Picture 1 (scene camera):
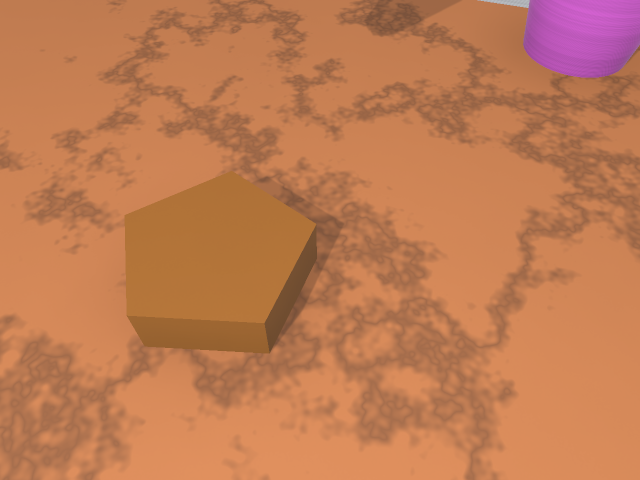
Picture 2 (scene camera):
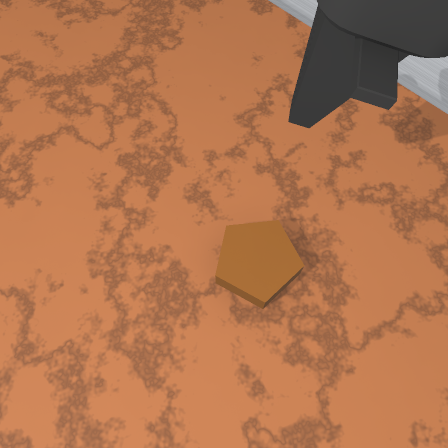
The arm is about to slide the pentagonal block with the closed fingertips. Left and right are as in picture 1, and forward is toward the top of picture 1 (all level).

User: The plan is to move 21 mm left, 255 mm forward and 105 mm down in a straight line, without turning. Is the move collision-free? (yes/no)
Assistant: yes
